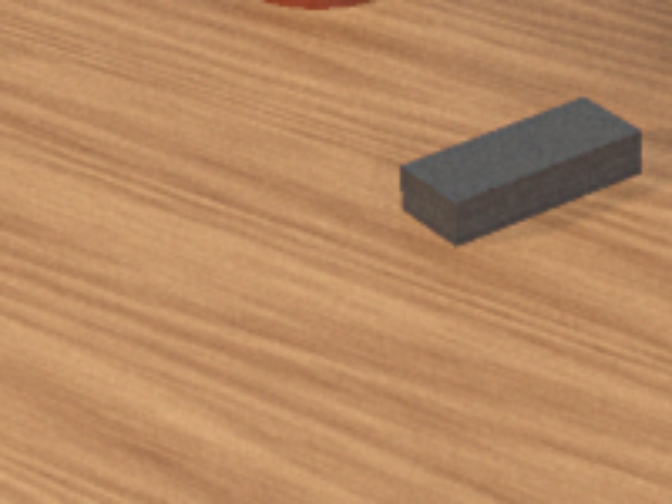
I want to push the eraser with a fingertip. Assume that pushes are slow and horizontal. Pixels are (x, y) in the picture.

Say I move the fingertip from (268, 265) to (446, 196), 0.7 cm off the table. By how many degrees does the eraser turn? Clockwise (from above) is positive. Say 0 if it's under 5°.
0
